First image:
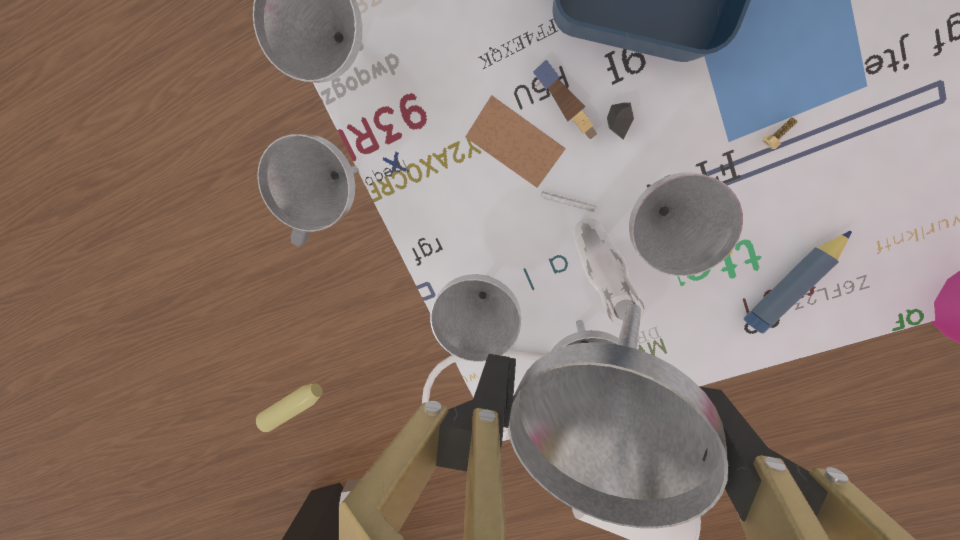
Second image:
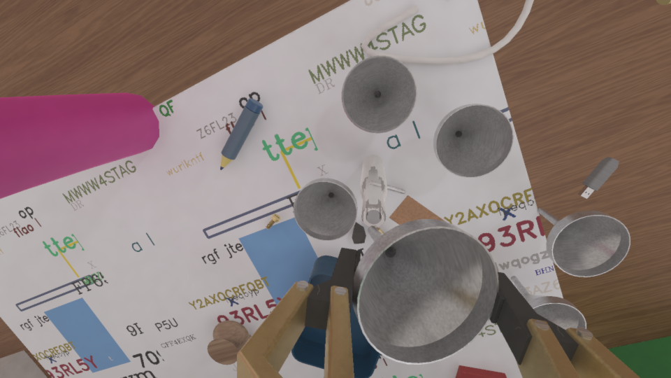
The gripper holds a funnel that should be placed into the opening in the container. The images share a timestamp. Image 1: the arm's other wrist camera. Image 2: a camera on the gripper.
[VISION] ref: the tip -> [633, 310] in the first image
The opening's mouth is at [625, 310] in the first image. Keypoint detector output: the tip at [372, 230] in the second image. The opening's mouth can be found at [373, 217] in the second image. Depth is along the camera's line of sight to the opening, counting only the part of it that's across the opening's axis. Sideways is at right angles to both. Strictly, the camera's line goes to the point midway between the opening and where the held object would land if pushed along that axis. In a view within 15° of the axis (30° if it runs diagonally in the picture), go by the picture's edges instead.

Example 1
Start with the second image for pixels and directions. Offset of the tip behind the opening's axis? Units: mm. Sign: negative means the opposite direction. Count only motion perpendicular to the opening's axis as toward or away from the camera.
5.0

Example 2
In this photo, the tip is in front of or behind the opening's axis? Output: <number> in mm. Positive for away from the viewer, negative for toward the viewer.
5.0

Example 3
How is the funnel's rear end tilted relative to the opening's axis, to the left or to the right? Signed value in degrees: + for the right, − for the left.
17

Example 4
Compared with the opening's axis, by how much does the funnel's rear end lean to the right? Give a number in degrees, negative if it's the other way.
17

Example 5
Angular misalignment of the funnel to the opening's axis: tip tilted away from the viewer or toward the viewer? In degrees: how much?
away, 7°

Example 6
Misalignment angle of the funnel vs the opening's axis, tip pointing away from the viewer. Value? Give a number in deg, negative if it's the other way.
7

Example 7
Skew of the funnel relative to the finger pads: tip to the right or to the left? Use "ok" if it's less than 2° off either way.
left

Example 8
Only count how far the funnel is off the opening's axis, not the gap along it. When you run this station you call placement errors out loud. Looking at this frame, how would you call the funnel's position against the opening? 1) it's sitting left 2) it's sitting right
1

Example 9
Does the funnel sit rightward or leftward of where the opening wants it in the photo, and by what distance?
Leftward, 1.2 mm
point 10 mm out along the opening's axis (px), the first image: [630, 318]
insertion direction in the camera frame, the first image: [0.12, -0.31, 0.94]
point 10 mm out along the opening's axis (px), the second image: [373, 223]
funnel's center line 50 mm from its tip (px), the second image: [398, 261]
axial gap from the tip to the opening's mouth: 11.1 mm
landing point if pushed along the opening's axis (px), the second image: [372, 223]
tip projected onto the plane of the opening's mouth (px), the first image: [628, 300]

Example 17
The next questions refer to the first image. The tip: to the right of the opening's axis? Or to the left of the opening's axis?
right

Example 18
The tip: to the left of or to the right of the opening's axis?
right

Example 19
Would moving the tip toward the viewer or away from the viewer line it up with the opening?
away
